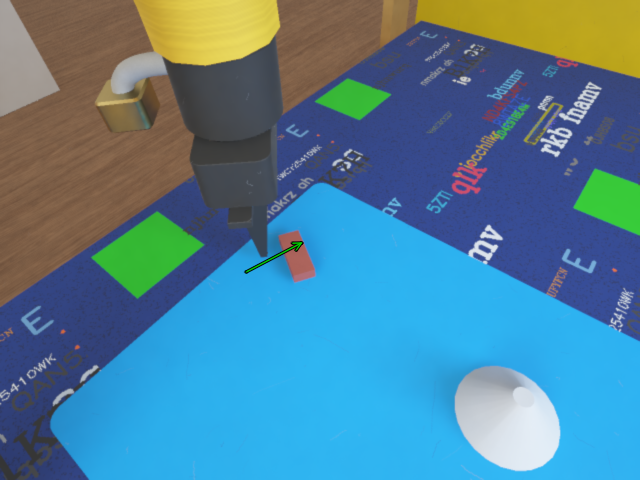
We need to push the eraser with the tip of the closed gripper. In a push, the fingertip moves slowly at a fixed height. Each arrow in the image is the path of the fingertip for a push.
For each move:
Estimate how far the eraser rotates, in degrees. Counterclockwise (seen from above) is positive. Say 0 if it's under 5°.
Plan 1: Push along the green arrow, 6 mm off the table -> -43
